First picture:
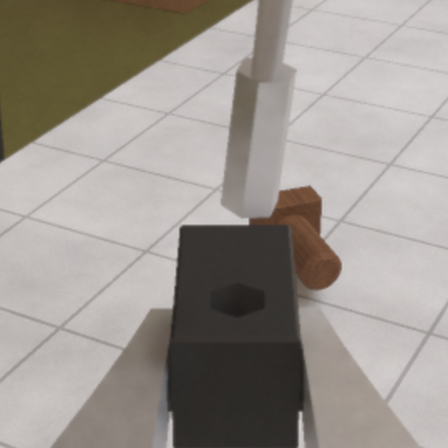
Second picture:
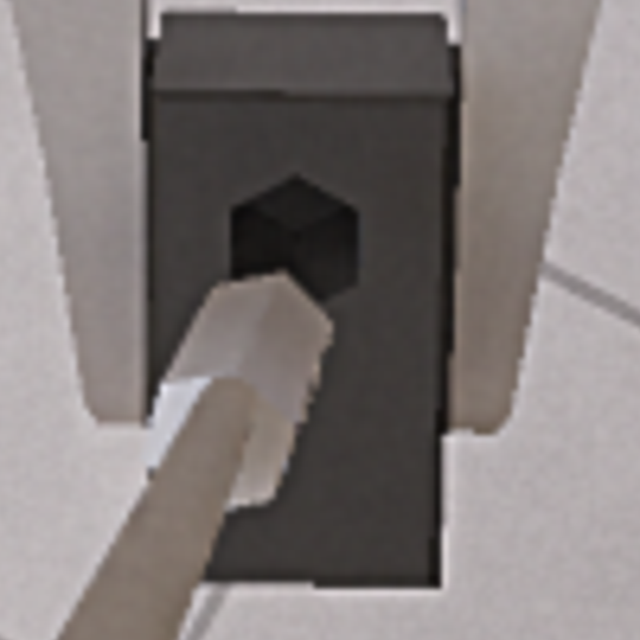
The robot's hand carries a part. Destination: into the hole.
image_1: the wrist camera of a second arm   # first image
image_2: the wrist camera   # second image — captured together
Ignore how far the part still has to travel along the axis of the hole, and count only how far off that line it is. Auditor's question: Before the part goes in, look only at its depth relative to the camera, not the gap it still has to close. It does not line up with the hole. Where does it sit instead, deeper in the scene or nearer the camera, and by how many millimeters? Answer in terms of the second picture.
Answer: Deeper in the scene, 0.7 mm
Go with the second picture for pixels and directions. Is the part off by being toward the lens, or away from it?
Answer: Away from the lens, 0.7 mm.
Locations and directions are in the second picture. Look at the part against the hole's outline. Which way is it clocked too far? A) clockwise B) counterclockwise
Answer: A
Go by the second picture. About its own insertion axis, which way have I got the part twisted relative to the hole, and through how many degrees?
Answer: Clockwise, through 15 degrees.
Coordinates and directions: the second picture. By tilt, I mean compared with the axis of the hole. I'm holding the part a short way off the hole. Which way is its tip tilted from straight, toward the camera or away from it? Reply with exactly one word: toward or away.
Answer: away
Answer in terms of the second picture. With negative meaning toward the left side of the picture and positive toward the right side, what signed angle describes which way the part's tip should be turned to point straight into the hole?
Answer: -6°
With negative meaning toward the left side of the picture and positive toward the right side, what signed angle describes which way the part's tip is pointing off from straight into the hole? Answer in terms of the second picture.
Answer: +6°
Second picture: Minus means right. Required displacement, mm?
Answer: -1.5 mm
